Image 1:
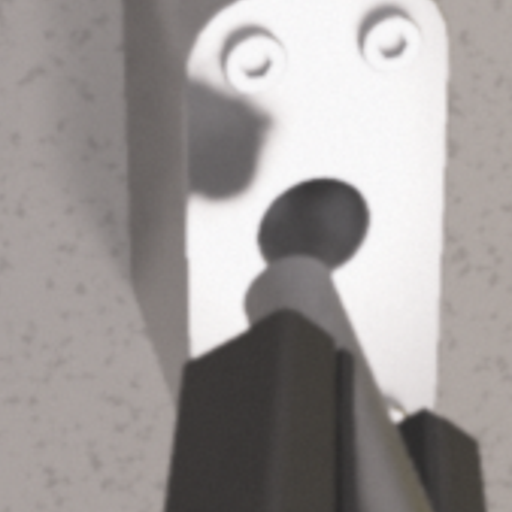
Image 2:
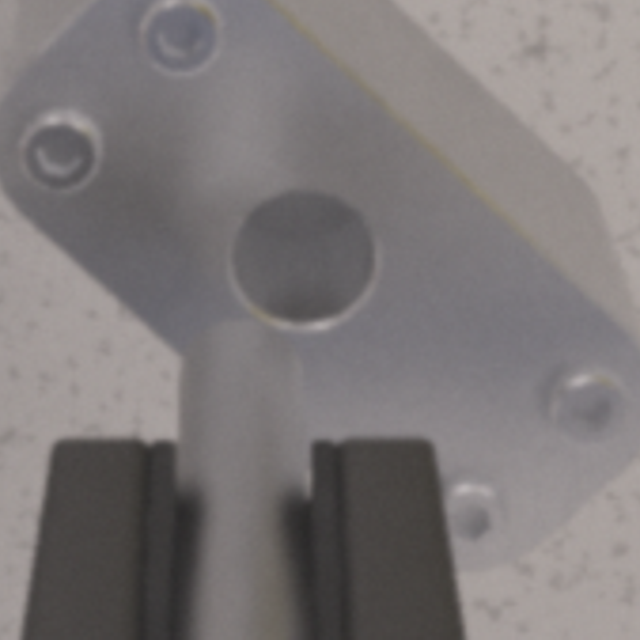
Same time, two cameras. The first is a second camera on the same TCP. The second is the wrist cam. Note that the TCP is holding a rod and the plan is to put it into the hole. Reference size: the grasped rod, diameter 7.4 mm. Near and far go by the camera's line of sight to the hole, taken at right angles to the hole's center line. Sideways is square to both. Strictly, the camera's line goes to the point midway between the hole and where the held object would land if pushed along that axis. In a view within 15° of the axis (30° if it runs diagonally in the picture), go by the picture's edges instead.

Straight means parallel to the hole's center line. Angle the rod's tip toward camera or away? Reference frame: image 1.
away
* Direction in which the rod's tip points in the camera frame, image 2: [-0.01, -0.29, 0.96]
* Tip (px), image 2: [239, 373]
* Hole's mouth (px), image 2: [303, 260]
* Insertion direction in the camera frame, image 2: [0.00, -0.23, 0.97]
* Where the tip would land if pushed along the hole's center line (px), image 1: [256, 228]

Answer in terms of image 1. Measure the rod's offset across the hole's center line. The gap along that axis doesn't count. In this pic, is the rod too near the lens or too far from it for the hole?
Too near

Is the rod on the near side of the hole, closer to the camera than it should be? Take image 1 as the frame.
Yes
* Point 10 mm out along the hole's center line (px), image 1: [352, 301]
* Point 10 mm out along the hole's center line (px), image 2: [307, 335]
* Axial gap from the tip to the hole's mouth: 9.4 mm

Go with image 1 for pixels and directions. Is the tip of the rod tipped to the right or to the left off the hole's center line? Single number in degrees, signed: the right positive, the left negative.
+3

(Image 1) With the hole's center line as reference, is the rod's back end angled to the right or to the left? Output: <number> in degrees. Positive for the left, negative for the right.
+3
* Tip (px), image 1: [288, 296]
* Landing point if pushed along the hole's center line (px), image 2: [240, 300]
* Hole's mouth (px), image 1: [314, 228]
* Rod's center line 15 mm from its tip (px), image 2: [242, 526]
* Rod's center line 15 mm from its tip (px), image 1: [341, 435]
